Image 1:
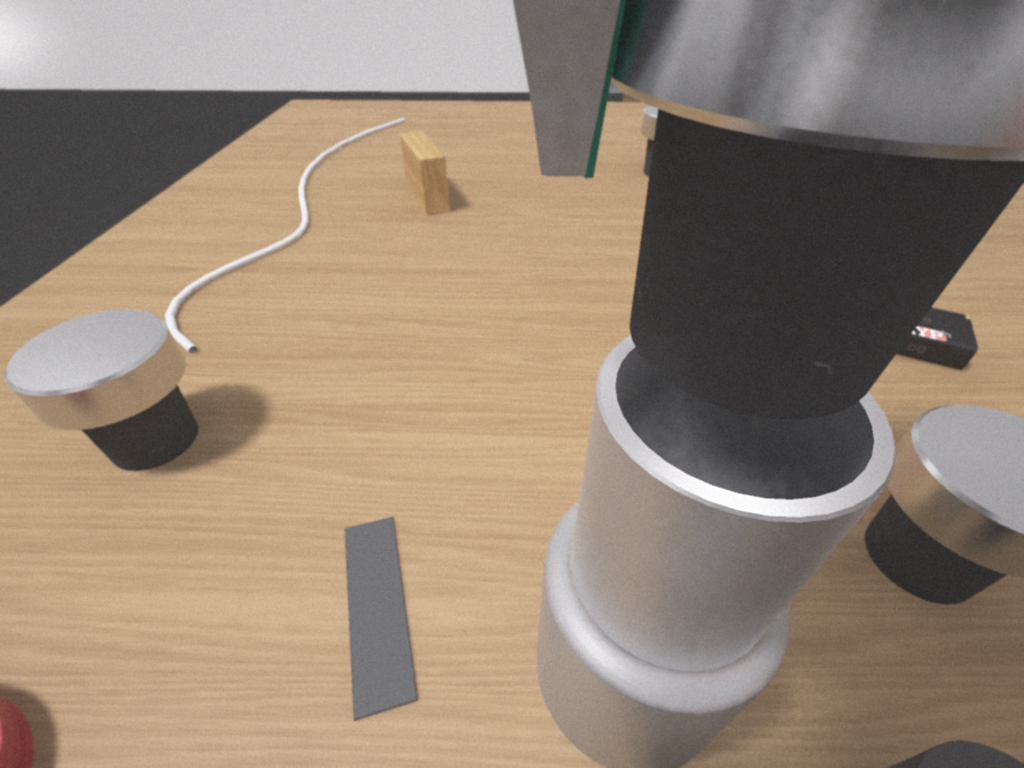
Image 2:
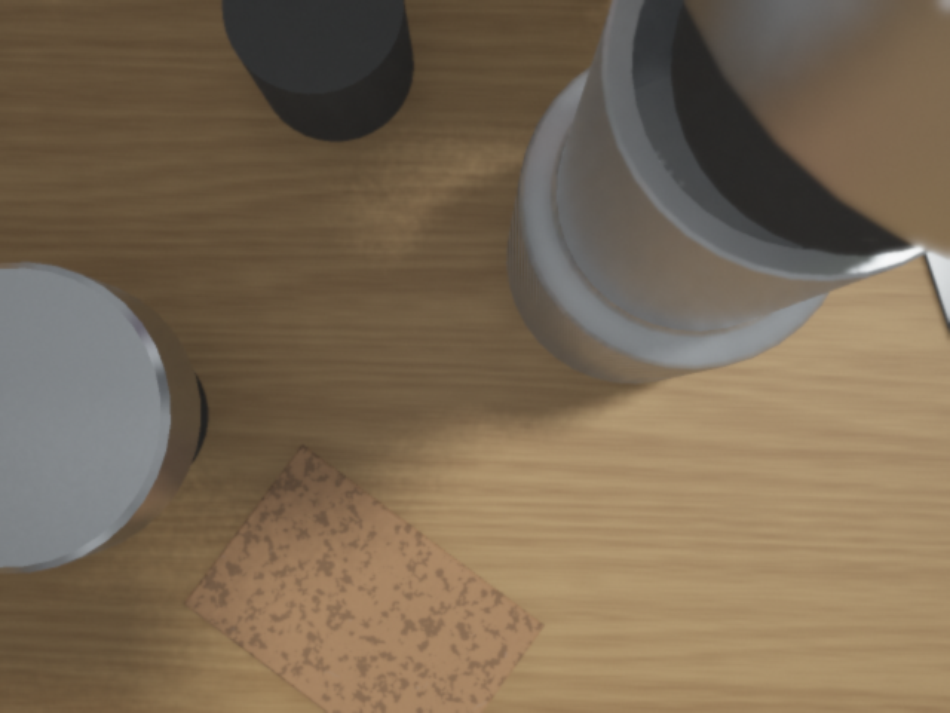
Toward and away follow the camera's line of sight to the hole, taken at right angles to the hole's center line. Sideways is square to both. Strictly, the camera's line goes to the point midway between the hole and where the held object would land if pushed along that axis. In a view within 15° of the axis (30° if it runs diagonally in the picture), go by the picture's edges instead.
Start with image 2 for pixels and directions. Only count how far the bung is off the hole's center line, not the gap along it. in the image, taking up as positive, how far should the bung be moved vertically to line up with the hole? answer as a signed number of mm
+3.3 mm
